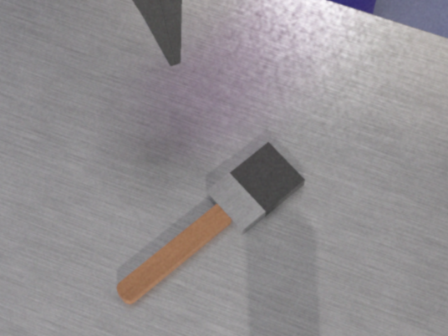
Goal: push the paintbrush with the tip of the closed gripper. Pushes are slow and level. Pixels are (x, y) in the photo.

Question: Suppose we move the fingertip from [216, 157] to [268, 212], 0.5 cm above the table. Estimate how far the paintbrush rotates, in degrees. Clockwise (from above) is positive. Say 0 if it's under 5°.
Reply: 27
